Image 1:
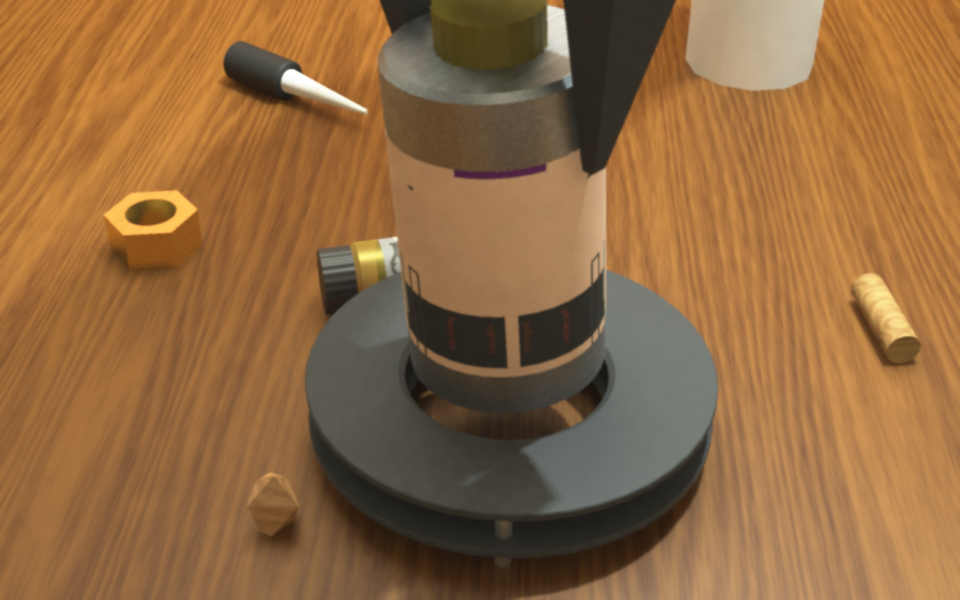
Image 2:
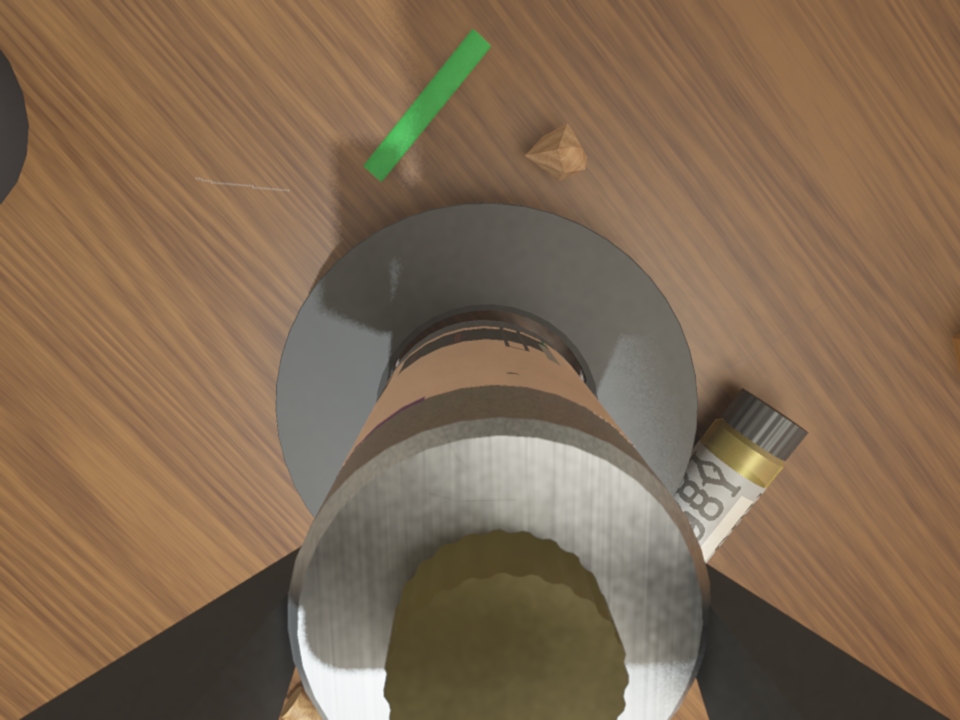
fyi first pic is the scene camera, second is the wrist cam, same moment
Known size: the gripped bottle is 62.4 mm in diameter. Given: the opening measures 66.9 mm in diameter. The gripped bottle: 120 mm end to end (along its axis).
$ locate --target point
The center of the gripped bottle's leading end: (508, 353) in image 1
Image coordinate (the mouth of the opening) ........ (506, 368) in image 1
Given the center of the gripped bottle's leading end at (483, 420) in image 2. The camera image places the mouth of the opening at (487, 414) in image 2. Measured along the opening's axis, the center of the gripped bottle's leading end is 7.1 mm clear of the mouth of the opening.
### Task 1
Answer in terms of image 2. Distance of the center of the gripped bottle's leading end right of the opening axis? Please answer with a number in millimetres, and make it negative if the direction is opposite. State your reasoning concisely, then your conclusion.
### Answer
Leading end at (483, 420), opening at (487, 414)
Gap along the axis ≈ 7.1 mm
Pushed straight in, it lands at (483, 412)
Its miss has a component of 3.4 px left
Scale that way ≈ 3.15 px/mm
Offset = 3.4 / 3.15 = 1.1 mm
Answer: -1.1
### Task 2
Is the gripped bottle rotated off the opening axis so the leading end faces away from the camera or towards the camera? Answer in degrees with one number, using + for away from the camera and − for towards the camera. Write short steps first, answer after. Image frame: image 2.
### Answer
Leading end at (483, 420)
50 mm back along its center line: (488, 480)
If it were straight, that would be at (479, 490)
The difference has a component of 10.2 px towards the camera
At about 3.99 px/mm, that's 10.2 / 3.99 = 2.6 mm
Its back end leans asin(2.6 / 50) = 3° that way, so its leading end points away from the camera
Answer: +3
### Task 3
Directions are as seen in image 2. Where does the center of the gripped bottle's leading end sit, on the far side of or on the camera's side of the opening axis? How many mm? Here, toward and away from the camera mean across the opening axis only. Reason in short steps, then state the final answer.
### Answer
Image 2: leading end at (483, 420), opening at (487, 414)
Image 1: leading end at (508, 353), opening at (506, 368)
Let g be the gap along the axis, d the offset away from image 2's camera, and s the offset to the right in image 2
s ≈ -1.1 mm
In image 2 it looks 1.6 mm out along the axis: 0.32 g + 0.95 d + 0.01 s = 1.6
In image 1 it looks 4.7 mm out along the axis: 0.78 g + 0.45 d + 0.44 s = 4.7
Solving: g = 7.0 mm, d = -0.7 mm
Answer: 0.7 mm to the camera's side
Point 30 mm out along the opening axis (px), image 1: (508, 293)
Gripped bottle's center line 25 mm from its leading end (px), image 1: (504, 290)
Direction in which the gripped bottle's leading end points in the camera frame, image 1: [0.06, 0.80, 0.60]
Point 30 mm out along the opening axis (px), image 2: (485, 450)
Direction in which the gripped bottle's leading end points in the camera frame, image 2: [-0.03, -0.19, 0.98]
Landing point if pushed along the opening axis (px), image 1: (507, 370)
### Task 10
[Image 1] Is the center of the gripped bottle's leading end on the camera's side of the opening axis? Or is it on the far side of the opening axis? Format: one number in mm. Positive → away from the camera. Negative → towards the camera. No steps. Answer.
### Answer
-1.2
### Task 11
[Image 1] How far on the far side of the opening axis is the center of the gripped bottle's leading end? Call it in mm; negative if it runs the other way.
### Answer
-1.2
